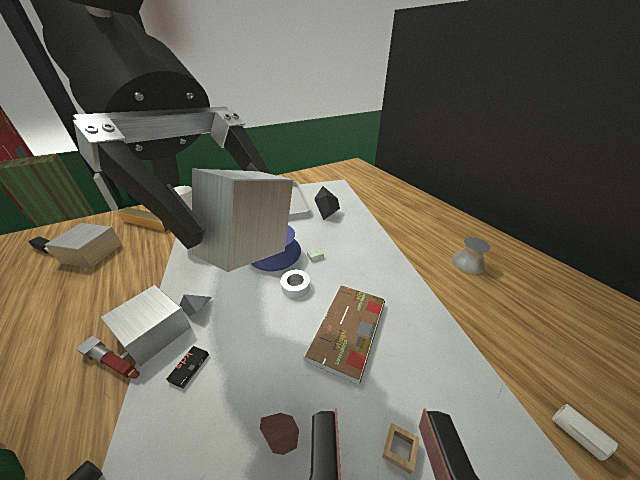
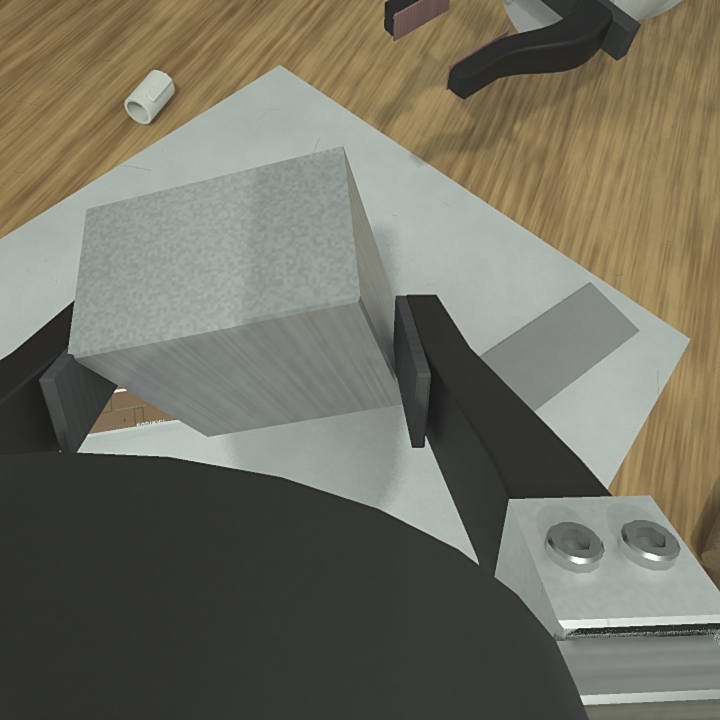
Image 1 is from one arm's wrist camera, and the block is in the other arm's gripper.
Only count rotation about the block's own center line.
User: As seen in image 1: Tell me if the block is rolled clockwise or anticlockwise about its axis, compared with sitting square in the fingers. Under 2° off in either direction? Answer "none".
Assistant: clockwise
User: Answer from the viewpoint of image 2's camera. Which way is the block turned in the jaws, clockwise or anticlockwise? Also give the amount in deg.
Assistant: anticlockwise, 15.0°
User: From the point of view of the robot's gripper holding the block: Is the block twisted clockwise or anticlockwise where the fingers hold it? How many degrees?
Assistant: anticlockwise, 15.0°
